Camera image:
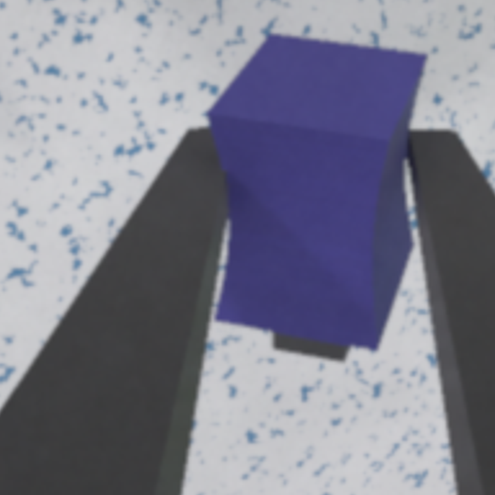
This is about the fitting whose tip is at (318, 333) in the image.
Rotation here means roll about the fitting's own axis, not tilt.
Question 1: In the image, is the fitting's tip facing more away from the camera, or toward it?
Away

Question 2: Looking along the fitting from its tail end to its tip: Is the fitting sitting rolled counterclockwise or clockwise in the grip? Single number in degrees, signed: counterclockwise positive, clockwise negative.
-15

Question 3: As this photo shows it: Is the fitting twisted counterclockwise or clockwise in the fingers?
Clockwise
